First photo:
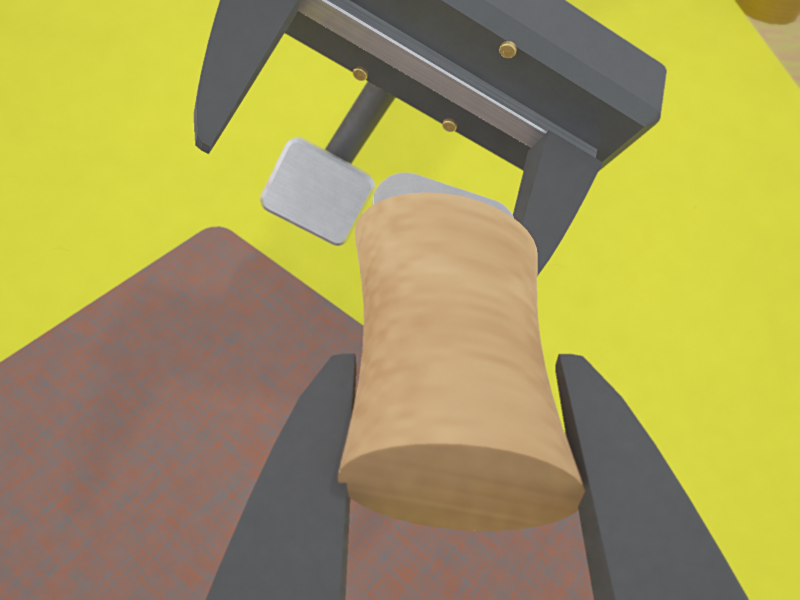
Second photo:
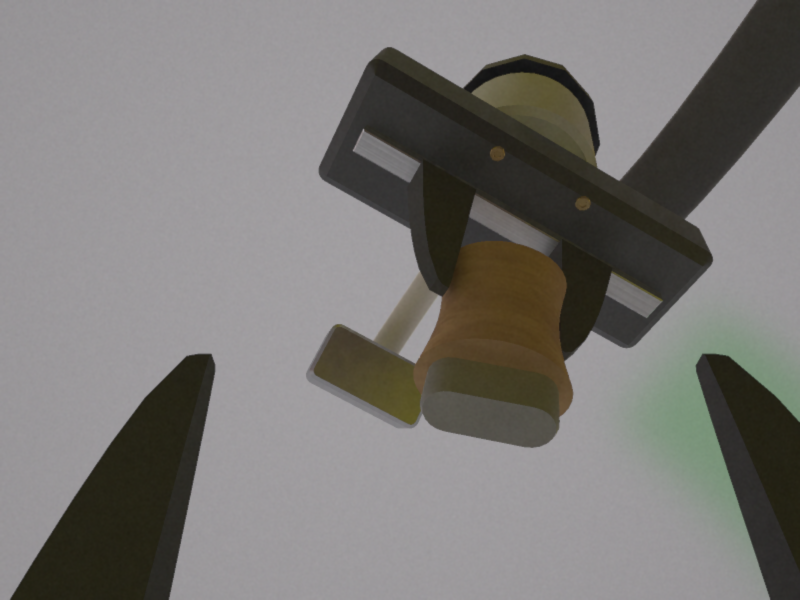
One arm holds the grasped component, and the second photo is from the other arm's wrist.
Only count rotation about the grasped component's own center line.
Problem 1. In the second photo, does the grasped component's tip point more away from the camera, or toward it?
Toward

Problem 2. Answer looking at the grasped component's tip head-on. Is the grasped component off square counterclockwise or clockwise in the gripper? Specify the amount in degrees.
22.1° counterclockwise
